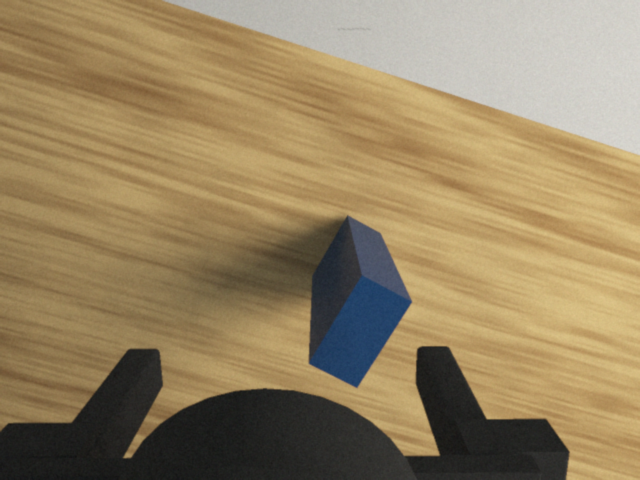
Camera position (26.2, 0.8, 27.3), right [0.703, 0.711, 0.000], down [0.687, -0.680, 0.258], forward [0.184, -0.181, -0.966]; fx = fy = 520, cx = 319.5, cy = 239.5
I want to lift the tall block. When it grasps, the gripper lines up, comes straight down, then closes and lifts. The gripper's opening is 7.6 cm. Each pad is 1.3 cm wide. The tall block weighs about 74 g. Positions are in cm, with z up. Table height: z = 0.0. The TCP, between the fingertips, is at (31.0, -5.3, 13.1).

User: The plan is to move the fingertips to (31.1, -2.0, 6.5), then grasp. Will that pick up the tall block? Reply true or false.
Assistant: false

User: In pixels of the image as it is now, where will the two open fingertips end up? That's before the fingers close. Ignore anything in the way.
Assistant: (262, 237) and (445, 236)

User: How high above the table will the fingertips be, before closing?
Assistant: 6.5 cm

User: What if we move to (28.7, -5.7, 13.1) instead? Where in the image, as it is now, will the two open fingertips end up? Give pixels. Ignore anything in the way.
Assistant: (93, 325) and (351, 323)

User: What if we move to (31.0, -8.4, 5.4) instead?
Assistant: (167, 326) and (333, 325)

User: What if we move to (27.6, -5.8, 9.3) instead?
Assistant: (112, 261) and (322, 260)

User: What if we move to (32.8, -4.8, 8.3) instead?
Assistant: (240, 326) and (432, 324)
